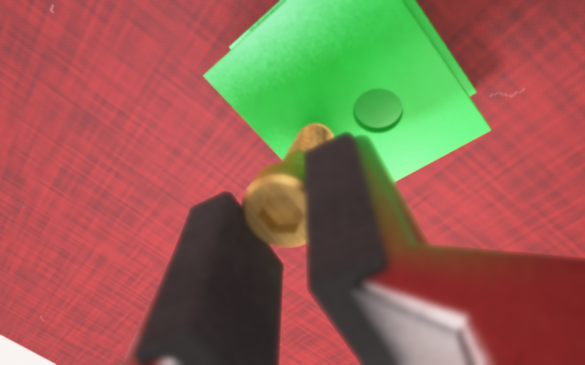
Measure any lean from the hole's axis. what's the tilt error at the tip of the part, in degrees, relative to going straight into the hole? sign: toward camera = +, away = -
-8.3°
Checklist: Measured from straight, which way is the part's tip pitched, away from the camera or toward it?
The tip is pitched 8.3° away from the camera.
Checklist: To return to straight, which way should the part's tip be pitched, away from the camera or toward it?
The tip should be pitched 8.3° toward the camera.
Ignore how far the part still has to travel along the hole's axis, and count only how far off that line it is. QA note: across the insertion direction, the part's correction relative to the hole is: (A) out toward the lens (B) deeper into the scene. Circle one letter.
A
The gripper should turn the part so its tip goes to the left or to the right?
So the tip goes to the left.
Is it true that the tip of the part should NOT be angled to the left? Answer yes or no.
no
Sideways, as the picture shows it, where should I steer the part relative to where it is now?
Further right
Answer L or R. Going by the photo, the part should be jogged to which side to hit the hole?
R
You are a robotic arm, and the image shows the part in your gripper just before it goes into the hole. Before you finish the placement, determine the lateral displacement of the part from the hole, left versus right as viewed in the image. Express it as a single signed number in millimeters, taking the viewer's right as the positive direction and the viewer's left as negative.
-11.1 mm
